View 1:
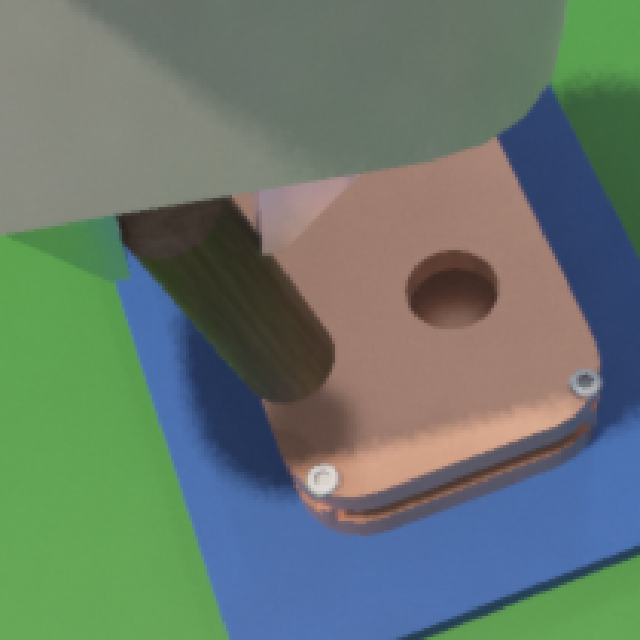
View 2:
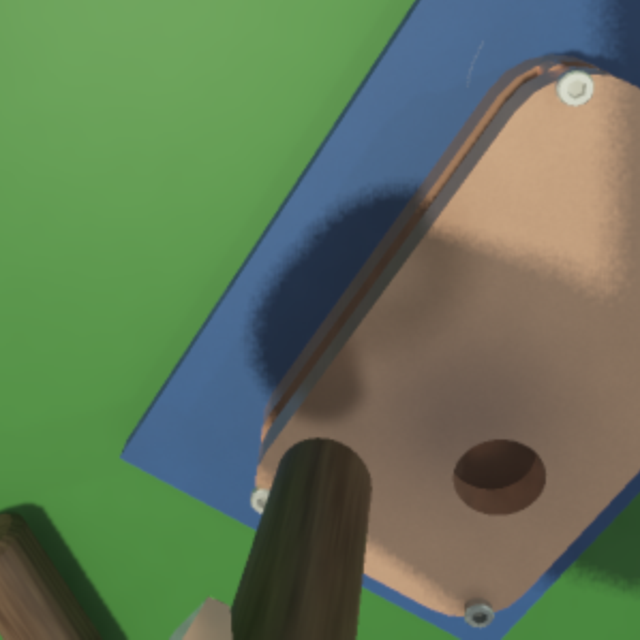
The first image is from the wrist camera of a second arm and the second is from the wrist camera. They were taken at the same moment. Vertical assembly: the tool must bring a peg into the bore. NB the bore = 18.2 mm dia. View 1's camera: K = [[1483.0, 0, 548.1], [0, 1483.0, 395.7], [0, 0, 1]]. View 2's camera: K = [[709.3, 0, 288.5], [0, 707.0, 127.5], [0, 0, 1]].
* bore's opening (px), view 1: (452, 289)
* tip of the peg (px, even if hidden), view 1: (293, 365)
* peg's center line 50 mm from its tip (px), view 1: (177, 218)
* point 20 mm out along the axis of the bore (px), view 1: (444, 232)
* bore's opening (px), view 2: (499, 478)
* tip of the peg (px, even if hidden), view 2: (324, 476)
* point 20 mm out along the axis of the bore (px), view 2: (526, 565)
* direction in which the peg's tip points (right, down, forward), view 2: [0.18, -0.12, 0.98]
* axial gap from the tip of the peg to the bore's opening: 11 mm
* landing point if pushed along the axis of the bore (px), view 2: (325, 435)
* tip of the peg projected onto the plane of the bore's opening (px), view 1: (303, 393)
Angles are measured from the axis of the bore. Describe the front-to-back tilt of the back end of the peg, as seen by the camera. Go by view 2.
Leaning toward the camera
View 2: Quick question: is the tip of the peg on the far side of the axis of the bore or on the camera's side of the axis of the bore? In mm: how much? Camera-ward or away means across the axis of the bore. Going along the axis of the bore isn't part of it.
camera's side, 15 mm
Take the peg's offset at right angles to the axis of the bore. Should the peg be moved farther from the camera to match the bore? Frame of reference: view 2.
Yes
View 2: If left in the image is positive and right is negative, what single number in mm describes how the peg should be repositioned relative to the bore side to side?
-32 mm
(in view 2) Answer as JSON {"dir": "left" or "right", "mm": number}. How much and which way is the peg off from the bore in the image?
{"dir": "left", "mm": 32}
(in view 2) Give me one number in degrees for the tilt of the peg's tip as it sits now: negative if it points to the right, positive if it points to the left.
-6°
